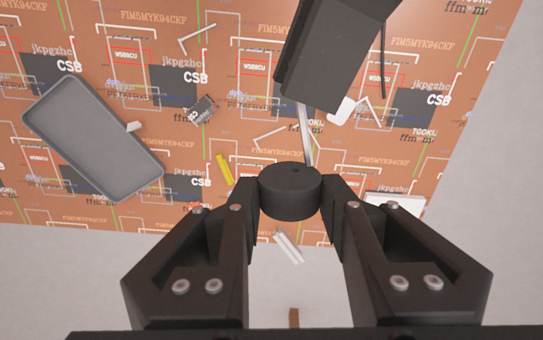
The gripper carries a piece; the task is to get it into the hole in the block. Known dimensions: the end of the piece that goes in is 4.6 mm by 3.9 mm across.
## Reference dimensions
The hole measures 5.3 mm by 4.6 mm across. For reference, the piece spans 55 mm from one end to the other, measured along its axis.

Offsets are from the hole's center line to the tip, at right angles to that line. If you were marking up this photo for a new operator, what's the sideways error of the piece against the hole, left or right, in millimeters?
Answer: Right, 7.4 mm

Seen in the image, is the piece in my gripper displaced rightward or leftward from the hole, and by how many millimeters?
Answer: Rightward, 7.4 mm

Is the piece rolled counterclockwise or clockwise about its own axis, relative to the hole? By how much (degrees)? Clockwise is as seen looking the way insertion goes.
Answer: Hard to tell from this view: probably between 1 degree clockwise and 55 degrees counterclockwise. I'd look again from closer, or from another side.

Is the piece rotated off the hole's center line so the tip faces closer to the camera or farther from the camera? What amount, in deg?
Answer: 5 degrees farther

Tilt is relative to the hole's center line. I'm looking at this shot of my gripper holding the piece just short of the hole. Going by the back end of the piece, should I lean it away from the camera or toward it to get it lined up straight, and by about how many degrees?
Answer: Away from the camera, 5°

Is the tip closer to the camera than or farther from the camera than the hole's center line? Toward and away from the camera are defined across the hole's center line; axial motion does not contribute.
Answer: Farther

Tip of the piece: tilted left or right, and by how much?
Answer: Right by 10°

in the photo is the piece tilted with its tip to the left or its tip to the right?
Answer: right

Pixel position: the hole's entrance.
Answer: (295, 170)

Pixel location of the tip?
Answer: (309, 164)

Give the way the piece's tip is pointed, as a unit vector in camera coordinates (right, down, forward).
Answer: [0.20, 0.83, 0.52]

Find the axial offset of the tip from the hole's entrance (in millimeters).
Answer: 2.5

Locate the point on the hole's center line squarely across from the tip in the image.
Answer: (295, 166)

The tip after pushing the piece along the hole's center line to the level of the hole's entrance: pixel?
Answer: (309, 169)

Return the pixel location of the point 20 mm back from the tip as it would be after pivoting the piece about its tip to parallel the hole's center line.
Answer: (311, 130)
